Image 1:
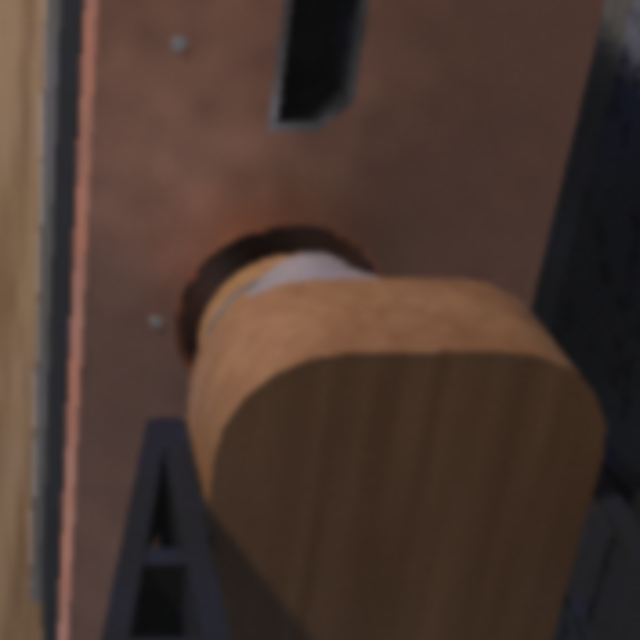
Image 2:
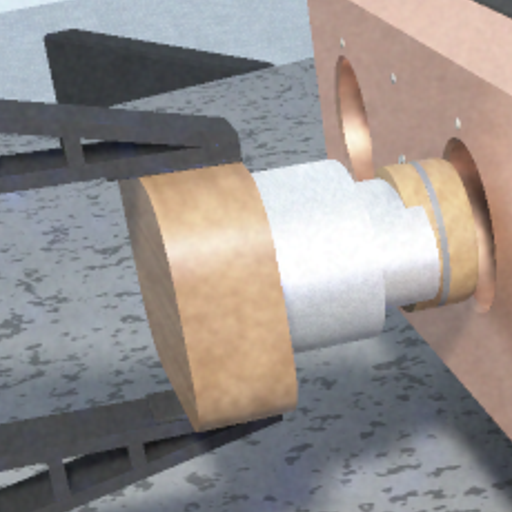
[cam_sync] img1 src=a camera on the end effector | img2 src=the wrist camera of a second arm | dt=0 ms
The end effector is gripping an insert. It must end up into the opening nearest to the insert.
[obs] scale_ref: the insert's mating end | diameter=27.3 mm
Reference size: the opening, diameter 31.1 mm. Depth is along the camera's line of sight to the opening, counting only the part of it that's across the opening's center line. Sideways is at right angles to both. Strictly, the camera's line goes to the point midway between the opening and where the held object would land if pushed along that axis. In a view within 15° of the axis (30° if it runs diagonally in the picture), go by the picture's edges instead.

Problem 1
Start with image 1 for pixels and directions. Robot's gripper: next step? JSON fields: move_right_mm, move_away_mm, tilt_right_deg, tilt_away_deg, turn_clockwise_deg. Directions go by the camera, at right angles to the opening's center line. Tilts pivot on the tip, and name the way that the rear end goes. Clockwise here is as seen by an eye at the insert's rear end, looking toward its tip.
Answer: {"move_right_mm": -0.1, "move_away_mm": -0.4, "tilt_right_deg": -1, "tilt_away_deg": 1, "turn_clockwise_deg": 0}
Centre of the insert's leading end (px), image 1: (287, 330)
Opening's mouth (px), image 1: (282, 321)
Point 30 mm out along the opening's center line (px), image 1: (325, 432)
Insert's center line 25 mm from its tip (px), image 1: (324, 419)
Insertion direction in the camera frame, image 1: [0.00, -0.52, 0.85]
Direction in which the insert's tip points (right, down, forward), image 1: [-0.01, -0.50, 0.87]
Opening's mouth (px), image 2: (467, 226)
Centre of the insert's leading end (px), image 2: (455, 229)
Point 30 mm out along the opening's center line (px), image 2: (311, 252)
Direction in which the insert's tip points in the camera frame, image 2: [0.93, -0.24, 0.30]
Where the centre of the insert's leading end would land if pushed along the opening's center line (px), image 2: (466, 227)
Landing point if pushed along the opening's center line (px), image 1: (284, 323)
